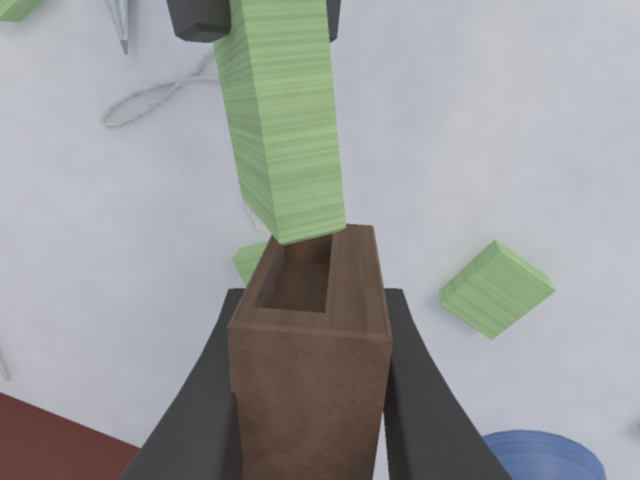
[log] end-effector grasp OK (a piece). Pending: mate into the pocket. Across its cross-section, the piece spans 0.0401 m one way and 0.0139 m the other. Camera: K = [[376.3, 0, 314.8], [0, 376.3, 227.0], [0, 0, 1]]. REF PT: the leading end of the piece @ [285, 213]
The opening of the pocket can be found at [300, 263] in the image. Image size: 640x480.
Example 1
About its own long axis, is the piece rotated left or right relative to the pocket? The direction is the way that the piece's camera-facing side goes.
right
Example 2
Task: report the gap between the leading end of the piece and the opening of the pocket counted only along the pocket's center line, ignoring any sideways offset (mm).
13.5
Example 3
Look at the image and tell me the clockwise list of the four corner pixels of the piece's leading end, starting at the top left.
[246, 200], [286, 192], [340, 231], [283, 245]
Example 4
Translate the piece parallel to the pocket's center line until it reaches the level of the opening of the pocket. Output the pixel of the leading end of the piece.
[285, 262]
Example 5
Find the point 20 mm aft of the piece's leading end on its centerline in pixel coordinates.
[273, 129]
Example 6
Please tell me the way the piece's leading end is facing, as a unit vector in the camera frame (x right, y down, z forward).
[0.11, 0.93, 0.35]
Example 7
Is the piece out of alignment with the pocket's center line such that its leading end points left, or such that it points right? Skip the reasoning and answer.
right
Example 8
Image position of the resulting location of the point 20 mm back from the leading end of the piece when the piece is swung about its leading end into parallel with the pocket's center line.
[286, 129]
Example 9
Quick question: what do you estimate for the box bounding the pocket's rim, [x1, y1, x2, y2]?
[253, 230, 332, 313]
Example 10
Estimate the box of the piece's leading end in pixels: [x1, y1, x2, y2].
[246, 192, 340, 245]
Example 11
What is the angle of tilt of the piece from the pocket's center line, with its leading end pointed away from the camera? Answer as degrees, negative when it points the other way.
-2
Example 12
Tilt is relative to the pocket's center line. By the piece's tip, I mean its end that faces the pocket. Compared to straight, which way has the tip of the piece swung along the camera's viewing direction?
Toward the camera
